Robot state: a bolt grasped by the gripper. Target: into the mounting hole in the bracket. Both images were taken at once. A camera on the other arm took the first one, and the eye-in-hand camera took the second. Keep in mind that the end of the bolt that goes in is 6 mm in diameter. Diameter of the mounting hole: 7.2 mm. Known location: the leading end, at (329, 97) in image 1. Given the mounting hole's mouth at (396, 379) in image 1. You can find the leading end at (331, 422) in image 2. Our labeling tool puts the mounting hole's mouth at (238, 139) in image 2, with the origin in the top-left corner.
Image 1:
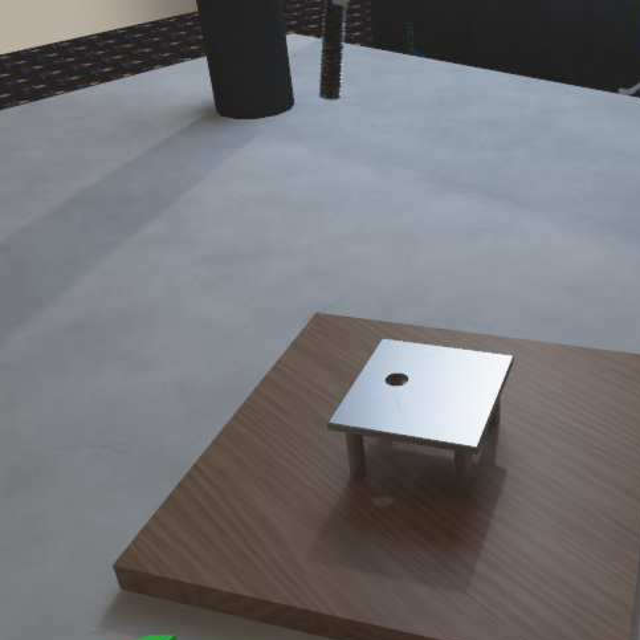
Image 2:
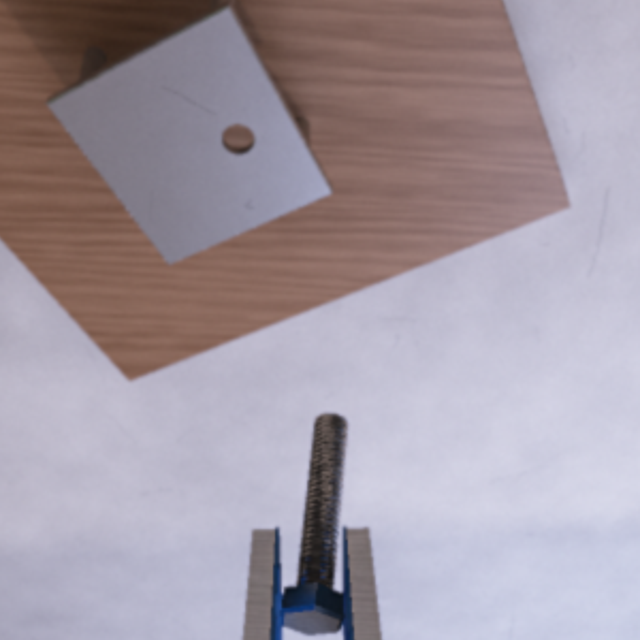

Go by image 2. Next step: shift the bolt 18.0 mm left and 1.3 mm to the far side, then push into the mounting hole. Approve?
No. Tilt the bolt's back end 6 deg right and 7 deg to the near side, pivoting on its leading end. Then make that move, and slide it straight in.
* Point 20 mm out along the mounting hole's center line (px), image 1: (393, 323)
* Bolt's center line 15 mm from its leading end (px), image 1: (333, 37)
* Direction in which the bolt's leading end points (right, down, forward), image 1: [-0.13, 0.84, 0.53]
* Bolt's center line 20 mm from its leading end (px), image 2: (321, 526)
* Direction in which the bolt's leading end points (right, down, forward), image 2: [0.10, -0.88, 0.47]
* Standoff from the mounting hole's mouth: 82.6 mm
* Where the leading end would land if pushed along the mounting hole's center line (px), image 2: (322, 135)
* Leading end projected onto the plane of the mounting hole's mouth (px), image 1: (355, 359)
